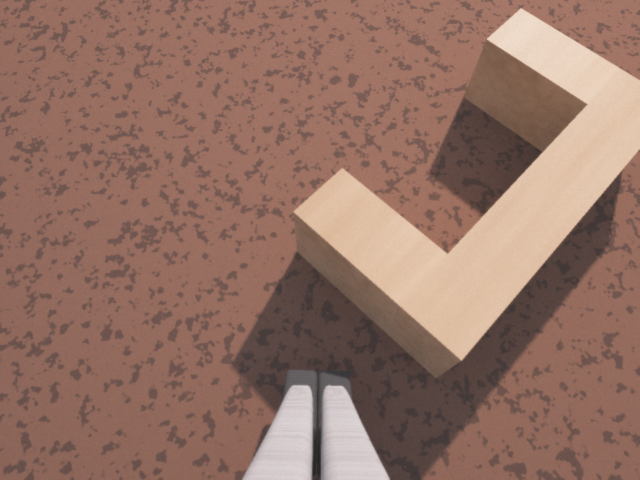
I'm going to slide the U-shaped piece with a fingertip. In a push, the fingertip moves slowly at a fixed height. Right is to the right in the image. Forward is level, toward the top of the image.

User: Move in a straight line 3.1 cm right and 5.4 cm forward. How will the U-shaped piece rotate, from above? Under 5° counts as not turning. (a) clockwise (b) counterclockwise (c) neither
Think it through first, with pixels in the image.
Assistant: The push goes from [317, 391] to [409, 226].
In the image, it goes mostly up.
The center of mass is at [500, 193]. Projected to the push's height, it's at [491, 205].
The push's line passes left of the center of mass.
Pushing up, left of the center of mass, turns it clockwise.
Answer: a
